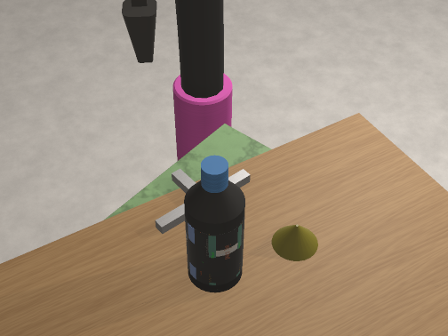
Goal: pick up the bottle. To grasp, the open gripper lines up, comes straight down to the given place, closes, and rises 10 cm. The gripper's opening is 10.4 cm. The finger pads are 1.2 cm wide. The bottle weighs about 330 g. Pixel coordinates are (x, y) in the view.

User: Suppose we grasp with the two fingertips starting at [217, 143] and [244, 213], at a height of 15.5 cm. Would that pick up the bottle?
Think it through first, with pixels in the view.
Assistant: Way in: clear.
The fingers overlap it by 2.2 cm from their tips.
They meet a corner or a slope.
That's too steep for friction to hold.
Answer: No.
